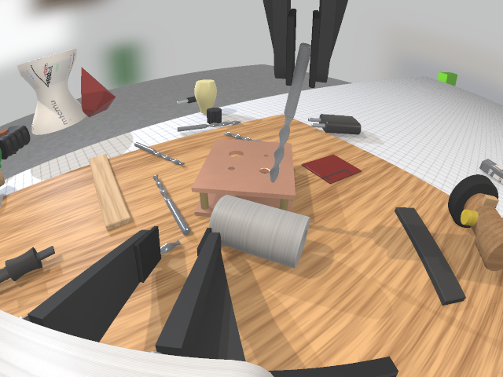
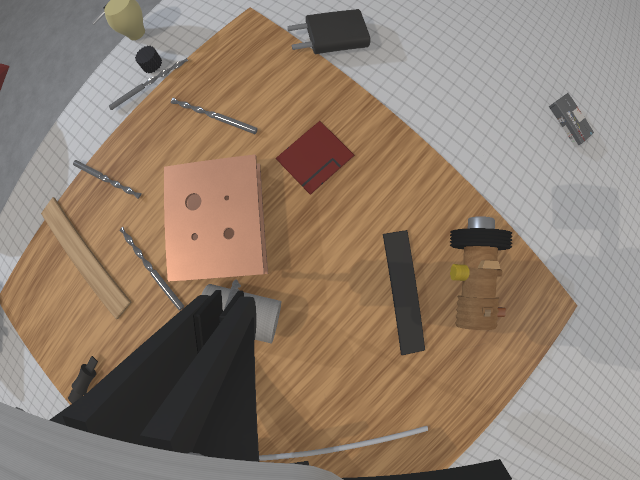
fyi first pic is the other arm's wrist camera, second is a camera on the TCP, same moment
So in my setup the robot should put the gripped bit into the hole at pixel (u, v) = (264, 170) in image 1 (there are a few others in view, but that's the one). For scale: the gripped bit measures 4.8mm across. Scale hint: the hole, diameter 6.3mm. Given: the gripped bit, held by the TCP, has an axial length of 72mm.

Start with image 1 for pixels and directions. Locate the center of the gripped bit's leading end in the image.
(272, 179)
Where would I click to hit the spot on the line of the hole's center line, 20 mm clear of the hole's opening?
(265, 142)
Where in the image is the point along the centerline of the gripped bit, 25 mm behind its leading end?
(282, 141)
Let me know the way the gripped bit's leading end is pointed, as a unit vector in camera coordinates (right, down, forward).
[-0.14, 0.69, 0.71]
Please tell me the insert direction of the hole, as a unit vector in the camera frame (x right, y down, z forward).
[-0.02, 0.83, 0.55]
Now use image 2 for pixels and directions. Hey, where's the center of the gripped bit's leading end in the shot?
(236, 283)
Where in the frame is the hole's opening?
(228, 233)
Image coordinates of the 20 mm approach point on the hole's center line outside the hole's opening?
(219, 229)
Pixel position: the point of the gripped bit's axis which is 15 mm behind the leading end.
(235, 289)
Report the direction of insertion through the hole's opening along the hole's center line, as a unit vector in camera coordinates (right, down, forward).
[-0.02, 0.09, 1.00]
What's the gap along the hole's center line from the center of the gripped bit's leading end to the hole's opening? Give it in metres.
0.012 m
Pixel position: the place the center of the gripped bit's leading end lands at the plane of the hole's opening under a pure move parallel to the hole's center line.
(241, 282)
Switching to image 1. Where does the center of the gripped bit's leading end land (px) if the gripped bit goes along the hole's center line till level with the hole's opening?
(270, 197)
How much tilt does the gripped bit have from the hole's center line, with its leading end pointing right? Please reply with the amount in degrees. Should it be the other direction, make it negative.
-8
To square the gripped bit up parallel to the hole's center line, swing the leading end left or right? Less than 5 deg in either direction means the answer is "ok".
Right
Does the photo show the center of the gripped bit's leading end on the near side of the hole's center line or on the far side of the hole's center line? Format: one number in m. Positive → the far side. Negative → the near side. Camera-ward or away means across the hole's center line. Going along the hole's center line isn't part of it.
-0.029
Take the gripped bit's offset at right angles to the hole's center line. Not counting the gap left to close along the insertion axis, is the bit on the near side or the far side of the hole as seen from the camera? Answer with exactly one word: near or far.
near
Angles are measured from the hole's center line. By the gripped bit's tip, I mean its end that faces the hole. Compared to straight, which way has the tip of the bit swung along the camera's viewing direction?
Away from the camera
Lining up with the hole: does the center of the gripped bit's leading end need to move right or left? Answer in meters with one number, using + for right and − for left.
-0.005
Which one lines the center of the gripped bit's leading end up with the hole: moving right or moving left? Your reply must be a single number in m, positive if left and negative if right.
0.005
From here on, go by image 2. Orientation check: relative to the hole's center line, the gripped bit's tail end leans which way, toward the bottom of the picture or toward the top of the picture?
Down
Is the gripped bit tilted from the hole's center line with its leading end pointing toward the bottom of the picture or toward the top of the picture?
Up
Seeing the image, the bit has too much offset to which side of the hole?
The right
